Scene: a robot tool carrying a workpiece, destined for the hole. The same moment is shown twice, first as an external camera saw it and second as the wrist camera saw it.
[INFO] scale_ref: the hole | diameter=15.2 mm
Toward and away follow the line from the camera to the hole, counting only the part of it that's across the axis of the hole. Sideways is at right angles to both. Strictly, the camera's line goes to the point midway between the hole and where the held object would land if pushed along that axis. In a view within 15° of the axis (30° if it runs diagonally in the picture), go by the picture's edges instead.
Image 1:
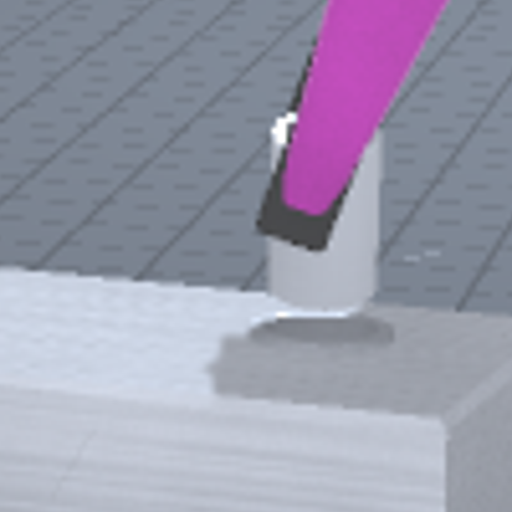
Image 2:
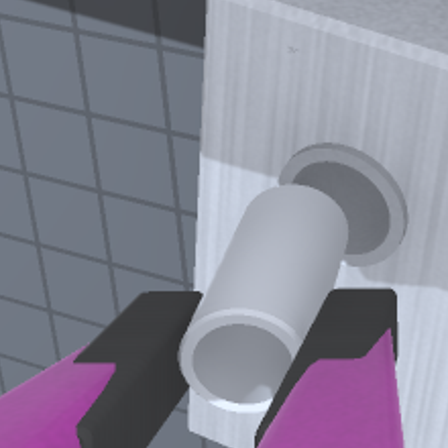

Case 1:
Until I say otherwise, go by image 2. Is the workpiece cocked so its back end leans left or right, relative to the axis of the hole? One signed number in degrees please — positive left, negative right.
-12

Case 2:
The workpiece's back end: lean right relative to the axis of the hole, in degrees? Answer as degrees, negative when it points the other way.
12

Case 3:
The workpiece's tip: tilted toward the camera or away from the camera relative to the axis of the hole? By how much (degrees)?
away, 11 degrees

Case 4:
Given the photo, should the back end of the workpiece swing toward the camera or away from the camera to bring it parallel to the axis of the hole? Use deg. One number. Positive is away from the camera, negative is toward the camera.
11

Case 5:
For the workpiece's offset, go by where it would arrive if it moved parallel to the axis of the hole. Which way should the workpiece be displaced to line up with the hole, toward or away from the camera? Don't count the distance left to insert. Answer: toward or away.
toward

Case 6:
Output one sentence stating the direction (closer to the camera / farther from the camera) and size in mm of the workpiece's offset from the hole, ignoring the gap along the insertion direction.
The workpiece is 2.7 mm farther from the camera.

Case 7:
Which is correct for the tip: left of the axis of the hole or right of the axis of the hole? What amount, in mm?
left, 3.0 mm
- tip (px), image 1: (321, 284)
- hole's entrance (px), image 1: (321, 327)
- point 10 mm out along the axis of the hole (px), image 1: (323, 252)
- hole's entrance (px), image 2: (339, 208)
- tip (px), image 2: (295, 230)
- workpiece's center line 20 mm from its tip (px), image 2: (249, 347)
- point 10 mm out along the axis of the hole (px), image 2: (302, 258)
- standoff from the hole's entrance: 4.8 mm
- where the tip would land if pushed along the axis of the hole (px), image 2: (313, 207)
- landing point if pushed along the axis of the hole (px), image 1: (320, 320)
